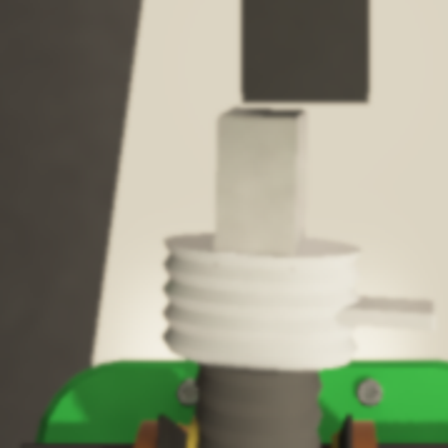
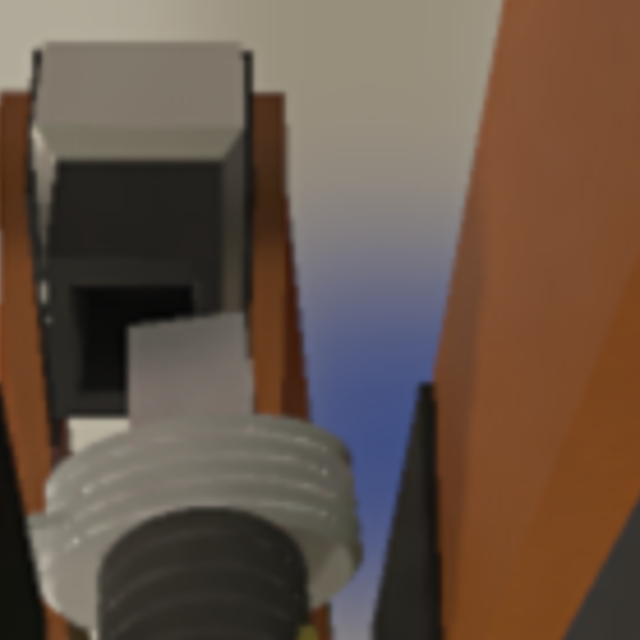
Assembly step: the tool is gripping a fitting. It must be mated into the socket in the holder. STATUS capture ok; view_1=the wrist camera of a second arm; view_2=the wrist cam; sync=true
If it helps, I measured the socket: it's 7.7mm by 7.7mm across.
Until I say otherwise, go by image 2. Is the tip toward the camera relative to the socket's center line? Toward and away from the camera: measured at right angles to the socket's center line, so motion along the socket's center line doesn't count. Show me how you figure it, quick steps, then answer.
Image 2: tip at (194, 368), socket at (136, 341)
Image 1: tip at (264, 112), socket at (305, 96)
Let g be the gap along the axis, d the offset away from image 2's camera, and s the offset to the right in image 2
s ≈ 3.9 mm
In image 2 it looks 1.4 mm out along the axis: 0.5 g + 0.86 d - 0.03 s = 1.4
In image 1 it looks 1.4 mm out along the axis: 0.99 g + 0.1 d = 1.4
Solving: g = 1.3 mm, d = 1.0 mm
Final answer: no
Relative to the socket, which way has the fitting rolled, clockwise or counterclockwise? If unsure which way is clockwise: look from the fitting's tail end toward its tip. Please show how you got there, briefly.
Across its tip, its midline runs from (138, 375) to (250, 361)
Matched to the socket, that would run from (138, 369) to (250, 367)
So it's rolled about 7° counterclockwise
Final answer: counterclockwise
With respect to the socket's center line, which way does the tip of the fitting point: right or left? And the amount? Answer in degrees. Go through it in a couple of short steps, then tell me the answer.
Tip at (194, 368)
20 mm back along its center line: (201, 550)
If it were straight, that would be at (192, 551)
The difference has a component of 8.5 px right
At about 16.96 px/mm, that's 8.5 / 16.96 = 0.5 mm
Its tail end leans asin(0.5 / 20) = 1° that way, so its tip points left
Final answer: left, 1°
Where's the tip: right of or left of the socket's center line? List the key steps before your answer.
Tip at (194, 368), socket at (136, 341)
Gap along the axis ≈ 1.3 mm
Pushed straight in, it lands at (194, 357)
Its miss has a component of 58.9 px right
Scale that way ≈ 15.15 px/mm
Offset = 58.9 / 15.15 = 3.9 mm
Final answer: right
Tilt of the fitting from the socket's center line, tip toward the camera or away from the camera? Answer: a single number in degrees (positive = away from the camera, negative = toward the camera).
0
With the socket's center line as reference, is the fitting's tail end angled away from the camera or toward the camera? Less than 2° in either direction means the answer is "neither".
neither
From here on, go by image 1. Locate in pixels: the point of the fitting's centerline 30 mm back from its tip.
(257, 424)
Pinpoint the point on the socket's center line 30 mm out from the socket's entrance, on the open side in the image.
(305, 406)
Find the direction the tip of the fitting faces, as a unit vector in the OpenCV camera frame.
[0.03, -1.00, -0.07]
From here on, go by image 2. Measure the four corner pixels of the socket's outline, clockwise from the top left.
(74, 286), (194, 286), (195, 393), (80, 393)
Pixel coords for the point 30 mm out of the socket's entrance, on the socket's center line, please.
(122, 627)
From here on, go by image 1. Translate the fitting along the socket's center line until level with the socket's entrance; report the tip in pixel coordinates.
(264, 98)
